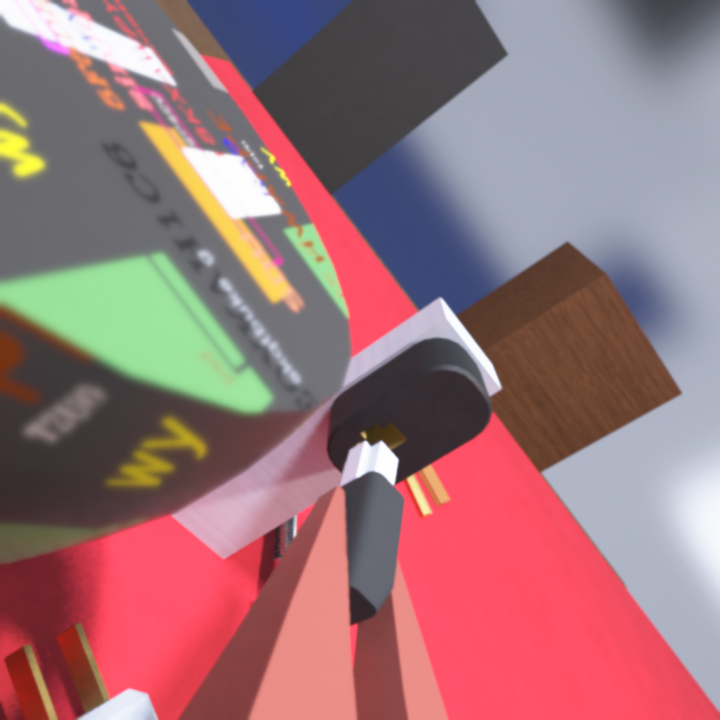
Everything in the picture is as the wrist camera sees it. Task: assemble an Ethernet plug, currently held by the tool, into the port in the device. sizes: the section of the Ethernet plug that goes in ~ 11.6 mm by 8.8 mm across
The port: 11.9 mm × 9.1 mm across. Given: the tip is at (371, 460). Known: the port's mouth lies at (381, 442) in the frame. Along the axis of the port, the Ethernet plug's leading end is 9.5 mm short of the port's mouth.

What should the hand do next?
Swing the Ethernet plug's tail end 9 degrees to the right, pivoting on its tip. Move the Ethernet plug 3 mm to the right and 2 mm further from the camera. Then guide it straight in.
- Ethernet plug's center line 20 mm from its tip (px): (359, 515)
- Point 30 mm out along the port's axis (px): (385, 521)
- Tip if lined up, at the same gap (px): (382, 464)
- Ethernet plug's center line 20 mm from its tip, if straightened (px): (372, 515)
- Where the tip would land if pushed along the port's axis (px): (370, 438)
